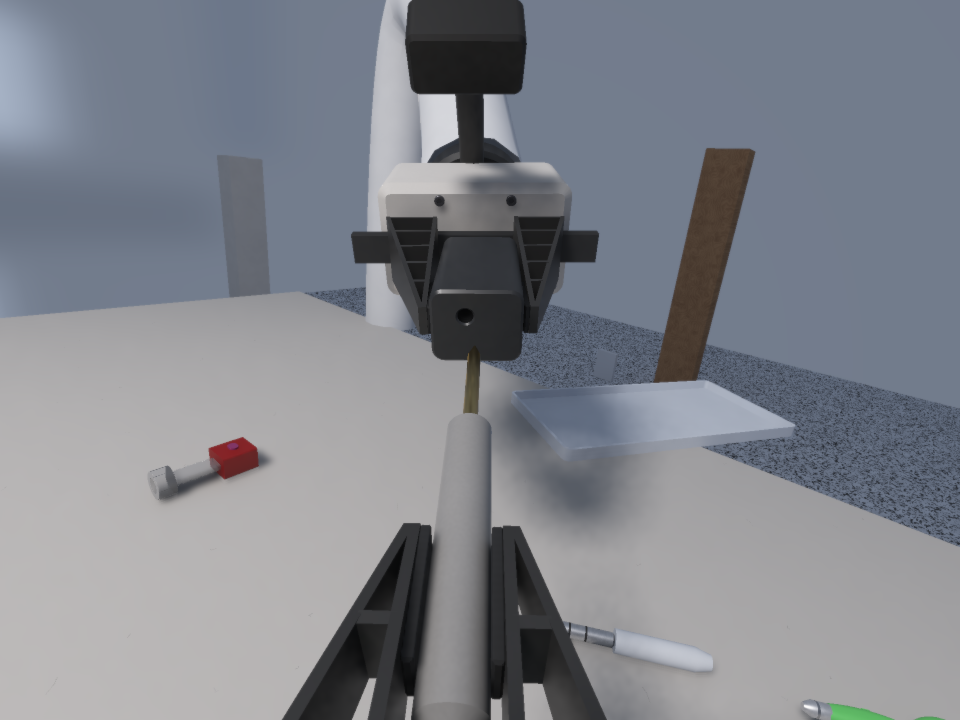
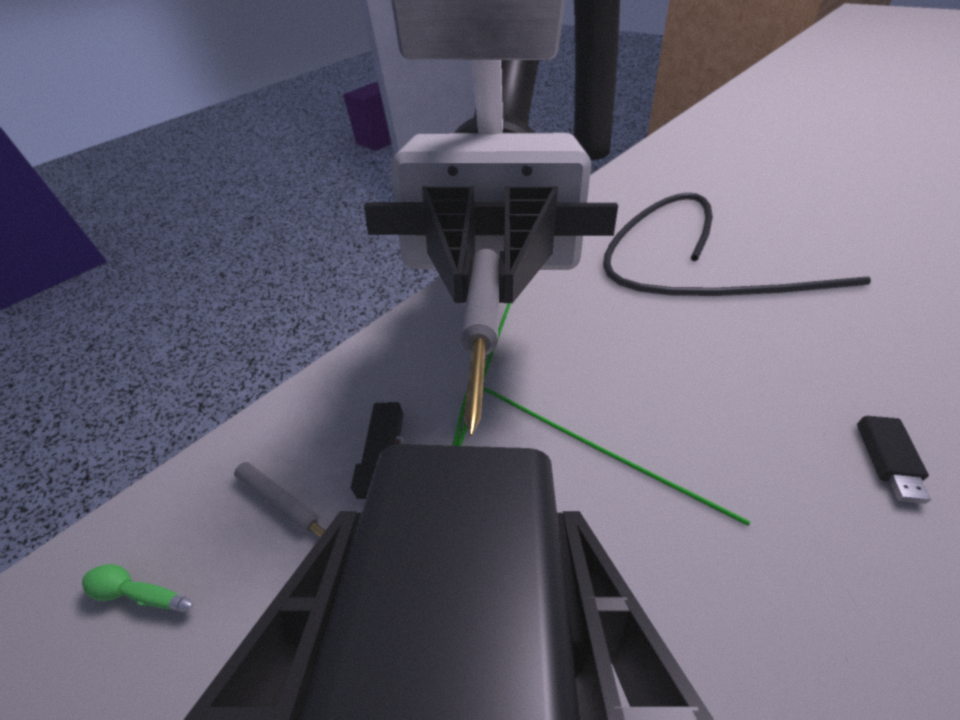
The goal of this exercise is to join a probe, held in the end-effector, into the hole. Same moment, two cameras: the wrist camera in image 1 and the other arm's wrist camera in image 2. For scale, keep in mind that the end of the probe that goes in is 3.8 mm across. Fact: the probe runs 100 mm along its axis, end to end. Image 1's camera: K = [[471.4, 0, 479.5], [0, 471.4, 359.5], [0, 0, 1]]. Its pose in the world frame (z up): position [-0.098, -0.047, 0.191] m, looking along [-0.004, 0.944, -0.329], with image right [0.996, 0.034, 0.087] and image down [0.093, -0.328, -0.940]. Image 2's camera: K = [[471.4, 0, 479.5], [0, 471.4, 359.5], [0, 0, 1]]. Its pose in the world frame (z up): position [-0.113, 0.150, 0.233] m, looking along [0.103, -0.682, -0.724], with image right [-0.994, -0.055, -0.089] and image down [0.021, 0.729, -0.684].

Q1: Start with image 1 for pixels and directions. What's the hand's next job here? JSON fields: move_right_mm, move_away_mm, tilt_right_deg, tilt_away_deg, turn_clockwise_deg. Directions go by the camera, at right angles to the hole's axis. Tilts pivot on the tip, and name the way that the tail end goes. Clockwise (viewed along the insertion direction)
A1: {"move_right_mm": -3.8, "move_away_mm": -2.2, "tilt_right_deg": 0, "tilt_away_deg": 0, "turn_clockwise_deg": 0}
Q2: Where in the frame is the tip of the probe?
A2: [474, 346]
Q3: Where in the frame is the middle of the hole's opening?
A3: [465, 316]
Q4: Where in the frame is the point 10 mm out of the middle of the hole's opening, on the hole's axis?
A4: [463, 331]
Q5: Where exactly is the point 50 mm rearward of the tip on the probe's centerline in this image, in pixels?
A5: [467, 461]
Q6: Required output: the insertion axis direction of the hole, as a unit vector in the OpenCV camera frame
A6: [0.02, -0.53, 0.85]
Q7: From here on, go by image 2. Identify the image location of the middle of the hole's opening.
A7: [485, 479]
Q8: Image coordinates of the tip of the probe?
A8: [471, 434]
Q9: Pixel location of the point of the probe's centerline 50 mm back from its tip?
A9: [480, 322]
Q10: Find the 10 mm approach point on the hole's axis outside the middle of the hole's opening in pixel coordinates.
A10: [487, 442]
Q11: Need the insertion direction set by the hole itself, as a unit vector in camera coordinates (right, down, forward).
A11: [-0.04, 0.56, -0.83]
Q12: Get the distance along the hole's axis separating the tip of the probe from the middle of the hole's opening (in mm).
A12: 14.8 mm
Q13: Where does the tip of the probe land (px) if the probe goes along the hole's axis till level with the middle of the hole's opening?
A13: [466, 487]
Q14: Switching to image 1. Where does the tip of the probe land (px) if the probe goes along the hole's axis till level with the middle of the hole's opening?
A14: [476, 323]
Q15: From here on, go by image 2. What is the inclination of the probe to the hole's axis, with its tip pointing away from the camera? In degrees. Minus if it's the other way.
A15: 0
